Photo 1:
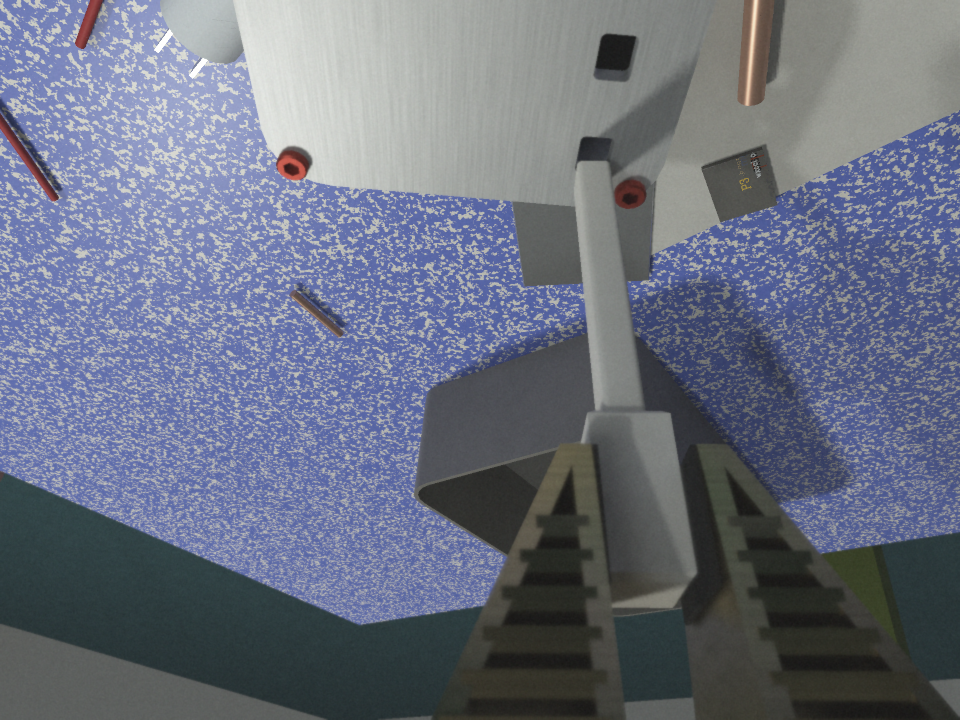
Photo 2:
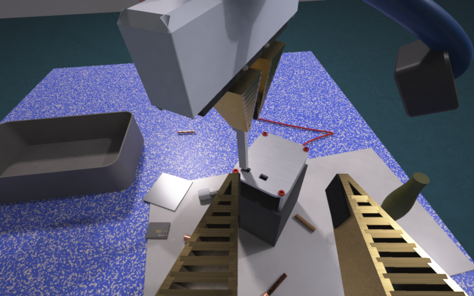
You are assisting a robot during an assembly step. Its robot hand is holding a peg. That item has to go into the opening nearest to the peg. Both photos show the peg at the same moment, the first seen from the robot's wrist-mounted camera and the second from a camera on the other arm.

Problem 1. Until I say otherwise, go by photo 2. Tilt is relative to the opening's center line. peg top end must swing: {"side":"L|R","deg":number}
{"side":"R","deg":2}
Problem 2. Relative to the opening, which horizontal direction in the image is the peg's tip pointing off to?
Right
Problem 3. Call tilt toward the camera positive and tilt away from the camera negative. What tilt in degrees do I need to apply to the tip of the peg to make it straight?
+3°
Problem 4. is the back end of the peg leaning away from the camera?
no
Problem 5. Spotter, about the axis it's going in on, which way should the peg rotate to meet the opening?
Clockwise
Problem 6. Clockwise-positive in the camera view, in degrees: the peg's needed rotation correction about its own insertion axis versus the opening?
3°
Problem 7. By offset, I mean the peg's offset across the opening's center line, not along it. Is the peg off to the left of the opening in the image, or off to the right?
It's off to the left.
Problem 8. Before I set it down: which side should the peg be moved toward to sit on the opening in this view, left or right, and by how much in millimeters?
Right, 3 millimeters
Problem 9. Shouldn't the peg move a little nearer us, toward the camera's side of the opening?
Yes
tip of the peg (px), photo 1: [591, 177]
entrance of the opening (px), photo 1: [594, 155]
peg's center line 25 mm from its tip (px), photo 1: [602, 265]
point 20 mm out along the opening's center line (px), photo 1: [597, 222]
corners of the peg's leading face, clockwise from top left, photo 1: [577, 159], [610, 160], [604, 194], [573, 194]
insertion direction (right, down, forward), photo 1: [0.06, -0.81, 0.59]
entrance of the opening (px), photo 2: [246, 169]
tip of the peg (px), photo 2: [243, 166]
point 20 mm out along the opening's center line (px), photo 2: [246, 157]
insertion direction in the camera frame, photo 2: [0.03, 0.70, 0.72]
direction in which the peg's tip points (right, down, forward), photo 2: [0.05, 0.66, 0.75]
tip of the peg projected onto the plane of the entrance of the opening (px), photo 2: [243, 168]
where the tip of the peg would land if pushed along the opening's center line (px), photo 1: [591, 168]
